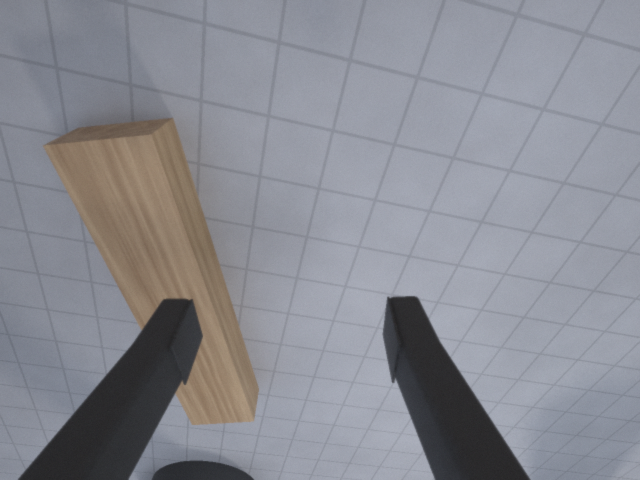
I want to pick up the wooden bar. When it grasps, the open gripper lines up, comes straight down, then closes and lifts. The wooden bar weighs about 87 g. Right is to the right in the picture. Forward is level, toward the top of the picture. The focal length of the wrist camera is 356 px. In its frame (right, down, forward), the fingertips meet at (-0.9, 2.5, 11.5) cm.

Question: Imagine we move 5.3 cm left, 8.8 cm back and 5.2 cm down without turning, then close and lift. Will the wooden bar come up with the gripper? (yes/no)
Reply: yes

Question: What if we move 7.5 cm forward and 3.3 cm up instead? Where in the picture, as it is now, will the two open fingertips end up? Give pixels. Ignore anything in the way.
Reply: (14, 85) and (484, 79)

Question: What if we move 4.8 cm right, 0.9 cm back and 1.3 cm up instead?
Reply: (347, 370) and (545, 368)

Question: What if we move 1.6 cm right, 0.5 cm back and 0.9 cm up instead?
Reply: (244, 349) and (438, 347)

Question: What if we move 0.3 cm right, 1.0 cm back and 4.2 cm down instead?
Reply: (237, 262) and (375, 261)
